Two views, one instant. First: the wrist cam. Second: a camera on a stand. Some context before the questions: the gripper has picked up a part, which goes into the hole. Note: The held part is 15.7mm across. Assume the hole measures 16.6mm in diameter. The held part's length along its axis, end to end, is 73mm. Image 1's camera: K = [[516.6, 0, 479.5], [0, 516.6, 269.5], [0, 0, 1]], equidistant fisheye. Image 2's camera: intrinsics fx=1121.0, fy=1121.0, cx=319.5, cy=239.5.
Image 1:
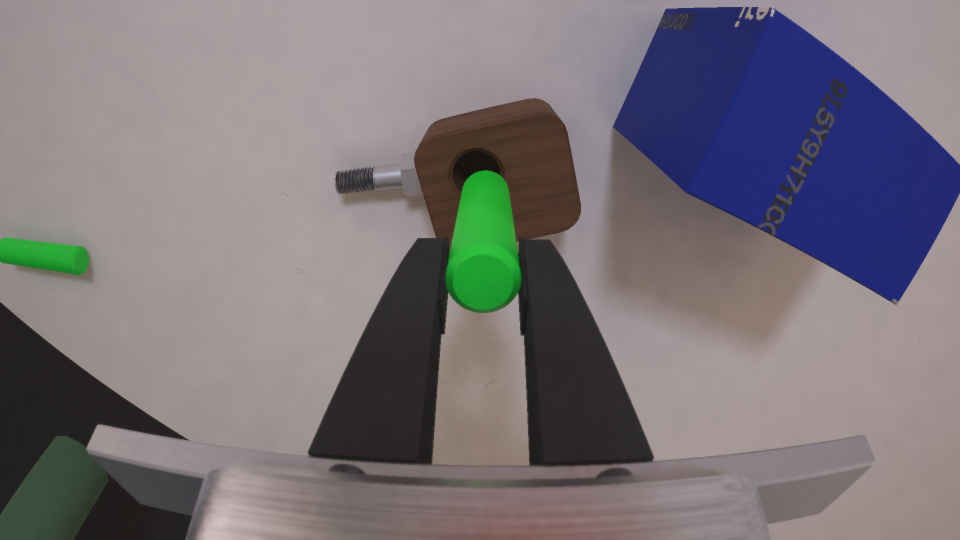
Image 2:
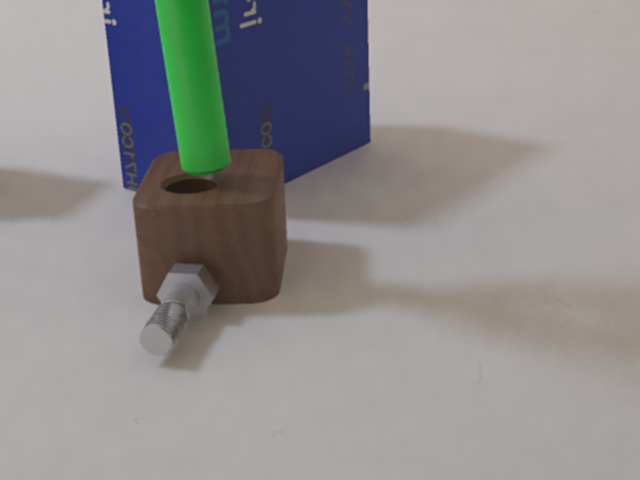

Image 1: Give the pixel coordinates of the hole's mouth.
(476, 175)
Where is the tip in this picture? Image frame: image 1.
(485, 192)
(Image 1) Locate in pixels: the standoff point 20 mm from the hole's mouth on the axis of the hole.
(475, 194)
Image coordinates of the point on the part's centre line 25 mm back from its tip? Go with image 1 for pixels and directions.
(484, 213)
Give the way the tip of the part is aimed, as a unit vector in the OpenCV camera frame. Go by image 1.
[0.02, -0.39, 0.92]
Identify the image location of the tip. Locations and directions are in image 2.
(207, 168)
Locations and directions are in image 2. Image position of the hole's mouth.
(190, 183)
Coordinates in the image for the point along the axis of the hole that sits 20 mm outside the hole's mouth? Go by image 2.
(185, 123)
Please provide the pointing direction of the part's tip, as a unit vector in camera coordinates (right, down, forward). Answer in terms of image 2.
[0.10, 0.92, 0.38]
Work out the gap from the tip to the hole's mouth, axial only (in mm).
4
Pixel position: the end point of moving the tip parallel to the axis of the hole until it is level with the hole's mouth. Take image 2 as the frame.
(208, 180)
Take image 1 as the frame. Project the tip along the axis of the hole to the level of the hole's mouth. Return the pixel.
(485, 188)
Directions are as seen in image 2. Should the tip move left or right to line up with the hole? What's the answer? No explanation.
Left
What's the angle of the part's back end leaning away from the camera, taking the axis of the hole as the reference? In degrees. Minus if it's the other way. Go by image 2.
+1
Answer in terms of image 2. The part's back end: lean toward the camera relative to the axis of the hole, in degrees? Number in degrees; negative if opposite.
-1
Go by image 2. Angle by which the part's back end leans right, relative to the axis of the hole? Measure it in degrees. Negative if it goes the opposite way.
-4
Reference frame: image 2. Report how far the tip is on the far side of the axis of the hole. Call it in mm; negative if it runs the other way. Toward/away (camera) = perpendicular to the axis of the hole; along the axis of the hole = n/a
+1
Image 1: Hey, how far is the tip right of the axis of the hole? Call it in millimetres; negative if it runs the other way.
+3
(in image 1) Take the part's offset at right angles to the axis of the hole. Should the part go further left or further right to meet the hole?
left
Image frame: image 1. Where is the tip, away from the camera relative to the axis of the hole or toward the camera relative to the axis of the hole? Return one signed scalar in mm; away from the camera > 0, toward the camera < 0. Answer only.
+5
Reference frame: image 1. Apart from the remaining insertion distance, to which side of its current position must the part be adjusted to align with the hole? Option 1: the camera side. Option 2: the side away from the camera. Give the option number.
1
